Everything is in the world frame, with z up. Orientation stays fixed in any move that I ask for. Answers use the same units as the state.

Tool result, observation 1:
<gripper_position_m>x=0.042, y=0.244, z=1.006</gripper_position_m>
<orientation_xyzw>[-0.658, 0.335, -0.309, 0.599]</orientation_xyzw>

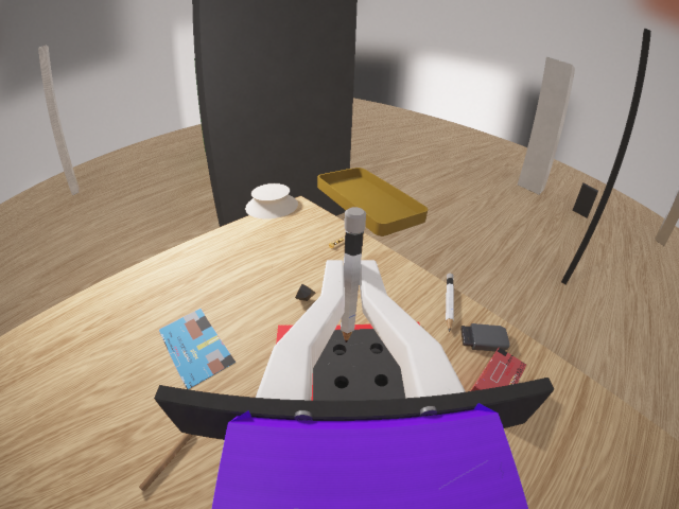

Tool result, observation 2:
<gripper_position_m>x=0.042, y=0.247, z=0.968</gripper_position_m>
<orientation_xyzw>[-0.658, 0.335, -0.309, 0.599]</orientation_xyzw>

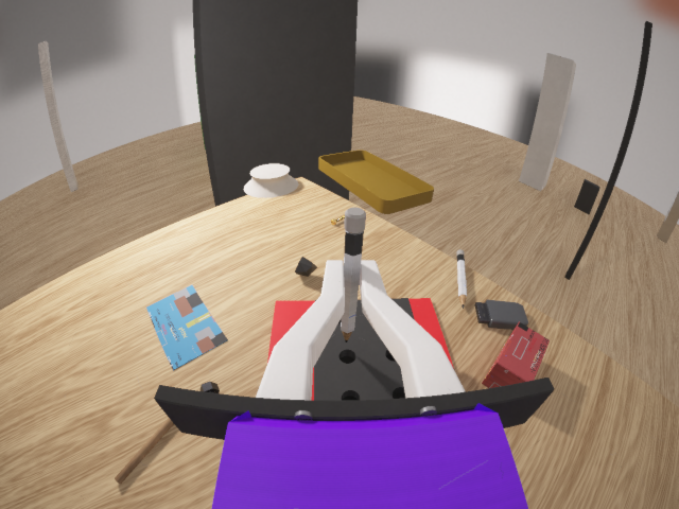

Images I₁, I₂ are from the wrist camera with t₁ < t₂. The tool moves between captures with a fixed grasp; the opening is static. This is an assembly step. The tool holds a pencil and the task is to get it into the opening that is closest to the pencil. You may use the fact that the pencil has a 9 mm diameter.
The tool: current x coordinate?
0.042 m
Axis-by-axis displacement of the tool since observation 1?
x=0.000, y=0.003, z=-0.038
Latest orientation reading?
[-0.658, 0.335, -0.309, 0.599]
